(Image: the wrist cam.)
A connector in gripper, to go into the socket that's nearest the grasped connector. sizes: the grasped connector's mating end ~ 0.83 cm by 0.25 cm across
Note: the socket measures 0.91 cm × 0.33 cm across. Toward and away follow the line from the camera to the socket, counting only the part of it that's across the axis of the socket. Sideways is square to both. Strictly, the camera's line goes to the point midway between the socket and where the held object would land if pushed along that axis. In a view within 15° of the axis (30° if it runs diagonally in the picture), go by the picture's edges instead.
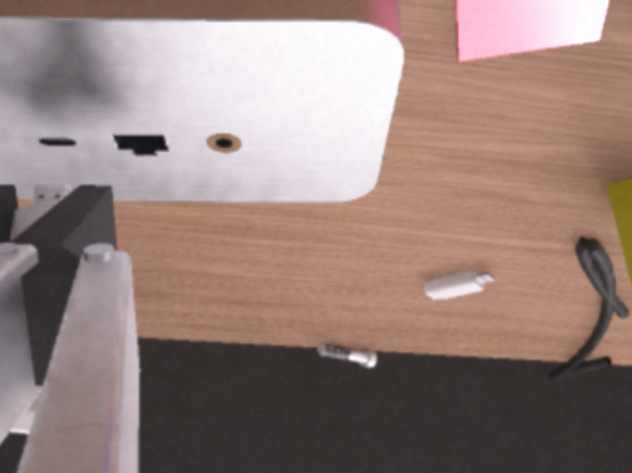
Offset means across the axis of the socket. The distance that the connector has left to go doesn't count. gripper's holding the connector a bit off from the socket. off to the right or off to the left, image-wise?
to the right

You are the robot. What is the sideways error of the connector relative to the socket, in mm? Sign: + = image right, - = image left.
+1.1 mm

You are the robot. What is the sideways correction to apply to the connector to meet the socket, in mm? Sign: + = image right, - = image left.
-1.1 mm

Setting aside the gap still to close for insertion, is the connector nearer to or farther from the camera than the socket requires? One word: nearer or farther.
farther

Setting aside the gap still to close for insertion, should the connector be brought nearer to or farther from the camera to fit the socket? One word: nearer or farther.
nearer

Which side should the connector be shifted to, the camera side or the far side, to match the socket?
The camera side, 2.9 mm.
